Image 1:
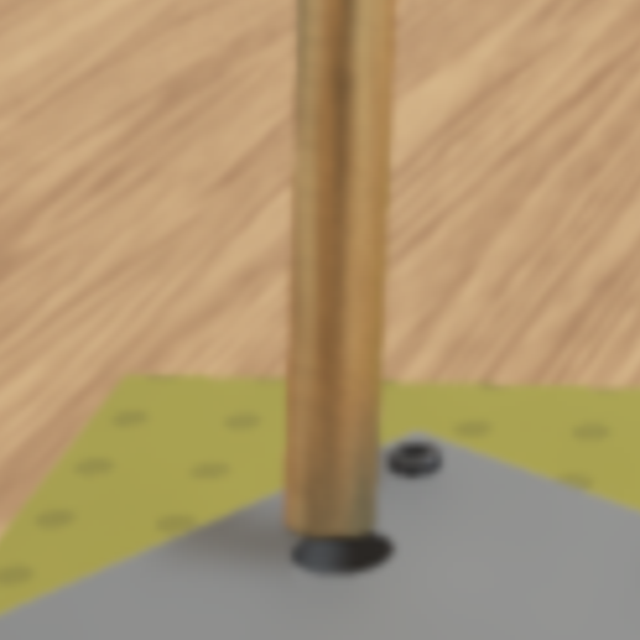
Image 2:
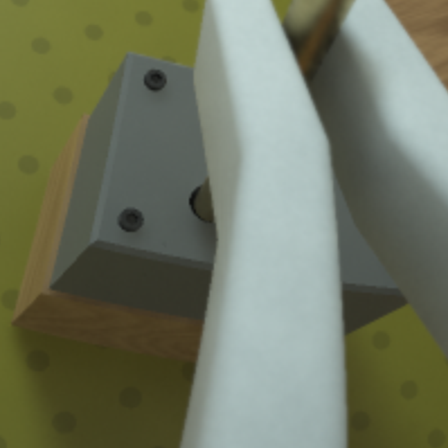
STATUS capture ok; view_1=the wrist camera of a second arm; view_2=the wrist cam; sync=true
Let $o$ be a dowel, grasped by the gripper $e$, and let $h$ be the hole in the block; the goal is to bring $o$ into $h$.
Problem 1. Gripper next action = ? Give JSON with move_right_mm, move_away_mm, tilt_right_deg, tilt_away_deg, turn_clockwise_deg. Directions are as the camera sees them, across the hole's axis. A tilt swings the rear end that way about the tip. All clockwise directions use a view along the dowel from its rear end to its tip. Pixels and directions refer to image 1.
{"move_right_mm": 0.8, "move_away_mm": -0.7, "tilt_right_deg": -6, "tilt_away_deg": -7, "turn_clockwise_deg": 0}
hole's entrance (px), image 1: (342, 551)
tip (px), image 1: (329, 529)
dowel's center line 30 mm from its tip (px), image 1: (344, 88)
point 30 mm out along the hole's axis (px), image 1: (309, 127)
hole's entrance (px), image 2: (209, 203)
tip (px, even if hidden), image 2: (212, 205)
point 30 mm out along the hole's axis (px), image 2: (285, 127)
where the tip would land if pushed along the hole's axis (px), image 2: (209, 208)
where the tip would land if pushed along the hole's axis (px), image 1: (331, 548)
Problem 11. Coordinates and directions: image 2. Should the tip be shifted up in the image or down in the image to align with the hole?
up
